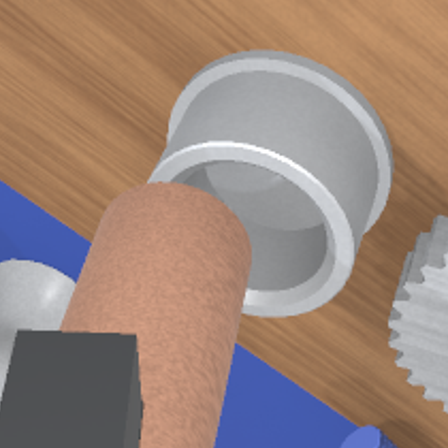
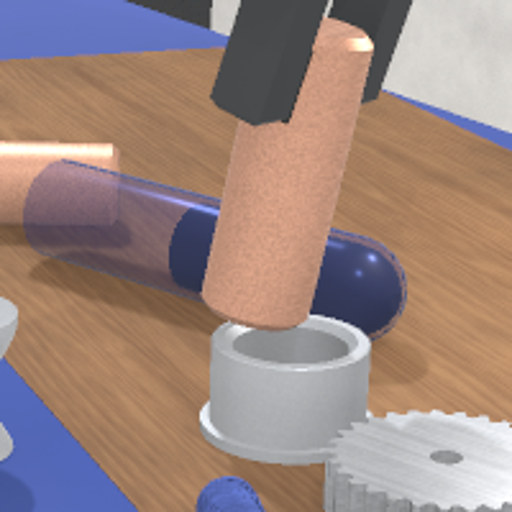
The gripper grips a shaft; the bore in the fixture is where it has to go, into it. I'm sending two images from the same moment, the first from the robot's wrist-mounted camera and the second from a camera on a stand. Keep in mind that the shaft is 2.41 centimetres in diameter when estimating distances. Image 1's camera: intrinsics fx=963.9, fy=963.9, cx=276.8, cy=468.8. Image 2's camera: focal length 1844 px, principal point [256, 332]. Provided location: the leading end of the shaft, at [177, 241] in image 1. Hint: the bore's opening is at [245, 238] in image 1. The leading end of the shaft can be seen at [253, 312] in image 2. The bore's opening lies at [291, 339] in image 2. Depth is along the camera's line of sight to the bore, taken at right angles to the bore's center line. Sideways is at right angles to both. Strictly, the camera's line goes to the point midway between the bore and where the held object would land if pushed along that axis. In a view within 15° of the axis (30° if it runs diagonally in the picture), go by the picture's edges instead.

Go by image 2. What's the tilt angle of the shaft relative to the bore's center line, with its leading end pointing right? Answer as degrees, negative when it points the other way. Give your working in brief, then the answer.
Leading end at [253, 312]
50 mm back along its center line: [303, 94]
If it were straight, that would be at [262, 89]
The difference has a component of 41.7 px right
At about 4.75 px/mm, that's 41.7 / 4.75 = 8.8 mm
Its back end leans asin(8.8 / 50) = 10° that way, so its leading end points left
Answer: -10
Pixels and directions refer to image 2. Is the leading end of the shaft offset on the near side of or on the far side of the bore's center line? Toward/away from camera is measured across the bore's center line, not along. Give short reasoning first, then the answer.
Image 2: leading end at [253, 312], bore at [291, 339]
Image 1: leading end at [177, 241], bore at [245, 238]
Let g be the gap along the axis, d the offset away from image 2's camera, and s the offset to the right in image 2
s ≈ -8.6 mm
In image 2 it looks 5.4 mm out along the axis: 0.94 g + 0.35 d = 5.4
In image 1 it looks 4.8 mm out along the axis: 0.7 g - 0.48 d - 0.53 s = 4.8
Solving: g = 3.8 mm, d = 5.1 mm
Answer: far side
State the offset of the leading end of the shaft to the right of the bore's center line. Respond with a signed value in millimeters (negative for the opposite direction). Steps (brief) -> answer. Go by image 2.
Leading end at [253, 312], bore at [291, 339]
Gap along the axis ≈ 3.9 mm
Pushed straight in, it lands at [252, 329]
Its miss has a component of 39.1 px left
Scale that way ≈ 4.56 px/mm
Offset = 39.1 / 4.56 = 8.6 mm
Answer: -8.6
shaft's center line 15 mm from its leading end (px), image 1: [159, 303]
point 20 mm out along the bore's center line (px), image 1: [207, 328]
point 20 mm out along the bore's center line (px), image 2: [295, 252]
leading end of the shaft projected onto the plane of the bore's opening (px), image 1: [185, 225]
